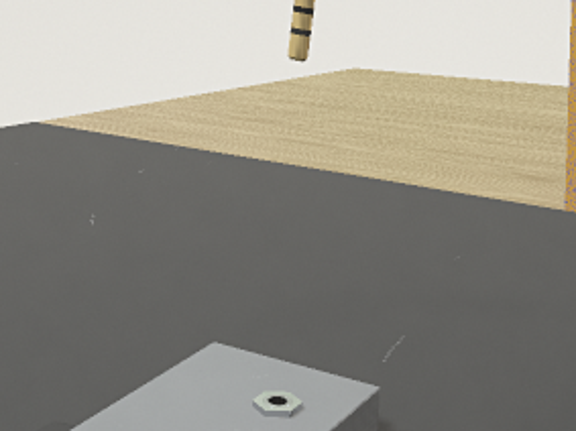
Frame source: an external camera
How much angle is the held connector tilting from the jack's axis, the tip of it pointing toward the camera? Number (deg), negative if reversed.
7

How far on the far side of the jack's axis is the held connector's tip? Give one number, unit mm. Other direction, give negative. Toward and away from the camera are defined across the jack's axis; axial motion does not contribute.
1
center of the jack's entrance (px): [277, 401]
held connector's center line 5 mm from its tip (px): [301, 29]
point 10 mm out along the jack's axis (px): [279, 355]
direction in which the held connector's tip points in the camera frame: [-0.17, 0.91, 0.38]
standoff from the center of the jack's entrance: 66 mm
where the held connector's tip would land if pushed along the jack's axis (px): [282, 399]
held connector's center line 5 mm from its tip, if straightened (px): [298, 29]
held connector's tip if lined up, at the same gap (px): [291, 60]
